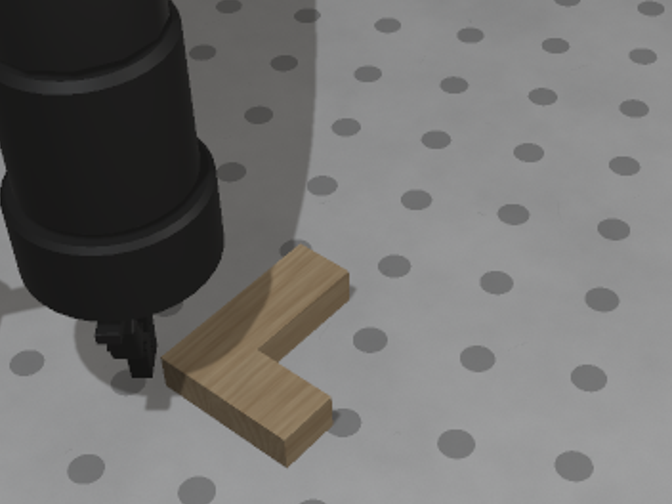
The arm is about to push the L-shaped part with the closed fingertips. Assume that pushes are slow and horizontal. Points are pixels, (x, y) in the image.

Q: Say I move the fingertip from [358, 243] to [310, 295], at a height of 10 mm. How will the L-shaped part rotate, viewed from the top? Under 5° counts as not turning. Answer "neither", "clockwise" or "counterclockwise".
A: neither
